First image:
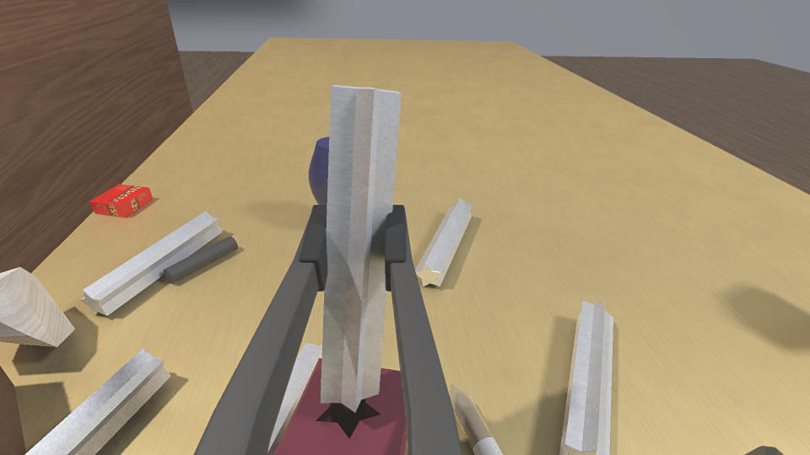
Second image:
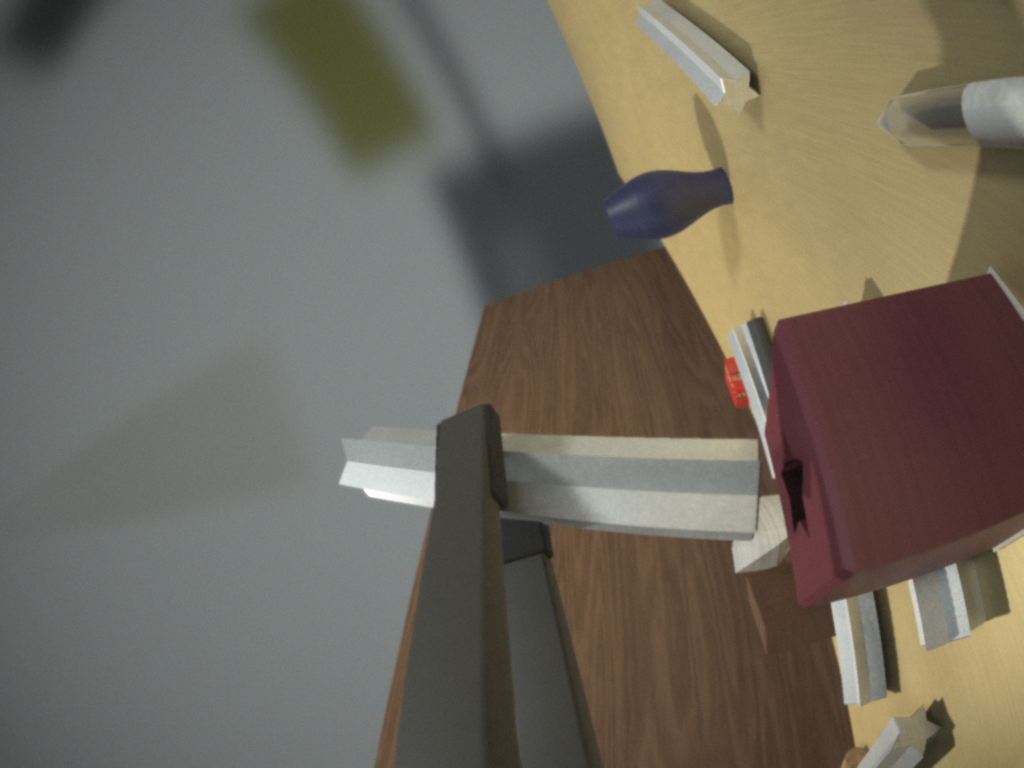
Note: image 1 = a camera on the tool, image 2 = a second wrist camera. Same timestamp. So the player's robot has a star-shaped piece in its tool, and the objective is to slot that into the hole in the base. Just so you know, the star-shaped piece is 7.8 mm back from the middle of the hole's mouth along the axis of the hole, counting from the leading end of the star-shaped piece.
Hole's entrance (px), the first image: [348, 408]
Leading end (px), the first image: [348, 393]
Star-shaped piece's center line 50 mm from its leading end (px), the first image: [354, 269]
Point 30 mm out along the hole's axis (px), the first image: [346, 351]
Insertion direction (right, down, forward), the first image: [-0.04, 0.88, 0.47]
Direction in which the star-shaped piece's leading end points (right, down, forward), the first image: [-0.08, 0.96, 0.25]
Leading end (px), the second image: [758, 492]
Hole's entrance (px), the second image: [793, 486]
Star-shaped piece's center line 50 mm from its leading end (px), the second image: [539, 480]
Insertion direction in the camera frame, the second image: [0.91, -0.20, -0.35]
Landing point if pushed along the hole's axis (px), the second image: [793, 484]
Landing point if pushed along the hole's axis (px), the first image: [348, 407]

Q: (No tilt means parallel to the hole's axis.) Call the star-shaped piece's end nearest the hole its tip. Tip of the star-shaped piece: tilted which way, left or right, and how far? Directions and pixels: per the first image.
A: 4° to the left

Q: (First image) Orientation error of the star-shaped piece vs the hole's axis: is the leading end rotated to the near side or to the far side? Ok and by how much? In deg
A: Near side, 13°

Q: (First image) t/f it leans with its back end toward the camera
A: false

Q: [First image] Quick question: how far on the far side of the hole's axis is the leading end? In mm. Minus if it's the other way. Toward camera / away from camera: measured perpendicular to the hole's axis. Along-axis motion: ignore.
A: 0

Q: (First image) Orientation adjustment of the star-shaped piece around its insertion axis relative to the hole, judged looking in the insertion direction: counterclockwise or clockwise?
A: clockwise
